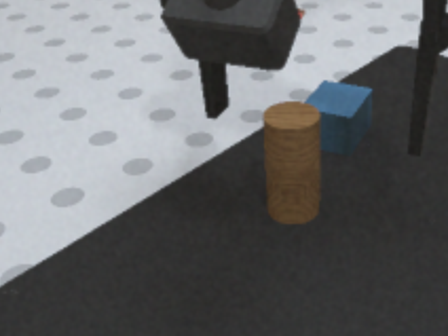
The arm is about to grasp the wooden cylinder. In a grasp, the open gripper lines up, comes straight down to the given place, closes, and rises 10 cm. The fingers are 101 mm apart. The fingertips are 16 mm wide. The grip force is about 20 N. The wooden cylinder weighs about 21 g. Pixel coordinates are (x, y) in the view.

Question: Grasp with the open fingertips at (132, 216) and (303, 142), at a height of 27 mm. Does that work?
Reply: No
